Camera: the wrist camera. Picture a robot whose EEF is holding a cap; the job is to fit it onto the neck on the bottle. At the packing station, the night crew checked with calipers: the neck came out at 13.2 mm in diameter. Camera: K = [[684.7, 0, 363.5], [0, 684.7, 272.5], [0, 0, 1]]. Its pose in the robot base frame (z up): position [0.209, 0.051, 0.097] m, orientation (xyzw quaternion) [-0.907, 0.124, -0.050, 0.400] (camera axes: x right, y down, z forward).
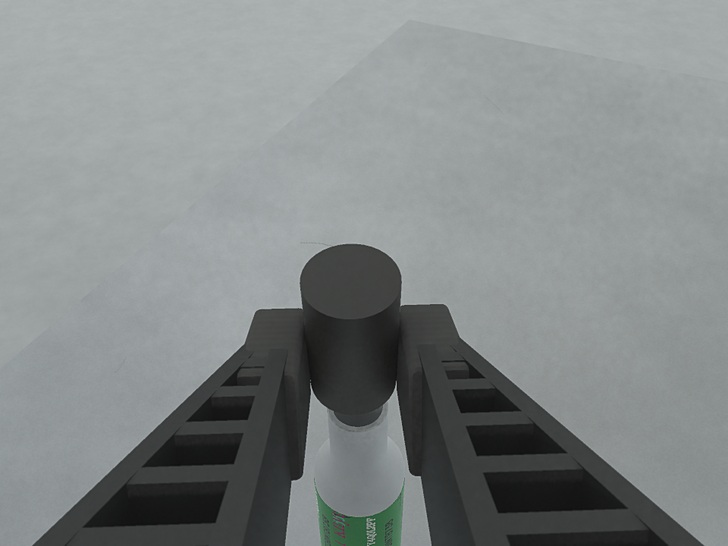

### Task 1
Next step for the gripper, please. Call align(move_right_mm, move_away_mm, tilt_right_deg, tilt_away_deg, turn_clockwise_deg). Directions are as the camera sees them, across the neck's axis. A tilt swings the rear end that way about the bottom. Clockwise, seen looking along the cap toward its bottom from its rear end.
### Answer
align(0.7, 0.0, 0, 5, 0)
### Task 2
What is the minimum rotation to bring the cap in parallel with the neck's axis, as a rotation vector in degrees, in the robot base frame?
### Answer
[-5, 1, 0]
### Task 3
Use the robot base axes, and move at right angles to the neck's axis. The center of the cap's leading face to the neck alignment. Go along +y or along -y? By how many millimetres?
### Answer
0 mm
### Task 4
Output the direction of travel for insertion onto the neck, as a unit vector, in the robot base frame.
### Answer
[0.00, 0.00, -1.00]
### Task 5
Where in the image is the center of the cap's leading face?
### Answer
[353, 378]
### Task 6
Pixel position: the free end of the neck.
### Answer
[357, 405]
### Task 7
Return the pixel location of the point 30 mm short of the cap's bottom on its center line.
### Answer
[350, 280]
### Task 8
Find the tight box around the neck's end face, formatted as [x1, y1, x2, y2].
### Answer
[327, 381, 388, 431]
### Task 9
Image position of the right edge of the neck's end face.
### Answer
[388, 404]
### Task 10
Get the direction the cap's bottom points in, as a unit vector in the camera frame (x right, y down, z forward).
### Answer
[0.00, 0.68, 0.73]
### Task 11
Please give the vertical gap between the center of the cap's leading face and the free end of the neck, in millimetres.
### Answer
9 mm
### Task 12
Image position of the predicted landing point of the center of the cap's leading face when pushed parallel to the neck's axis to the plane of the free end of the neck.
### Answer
[354, 405]
